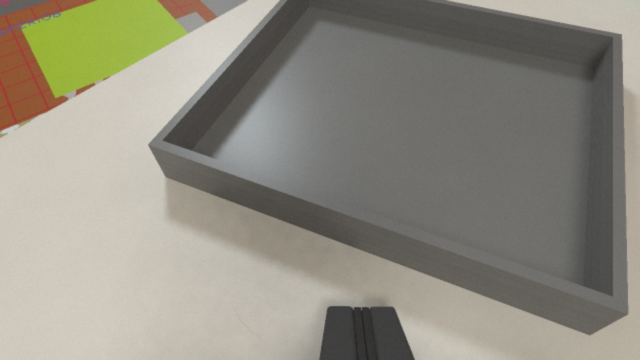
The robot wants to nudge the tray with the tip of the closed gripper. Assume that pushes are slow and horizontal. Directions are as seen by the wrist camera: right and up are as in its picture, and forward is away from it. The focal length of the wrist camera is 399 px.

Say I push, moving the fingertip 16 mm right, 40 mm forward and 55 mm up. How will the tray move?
It slides along with almost no turn.
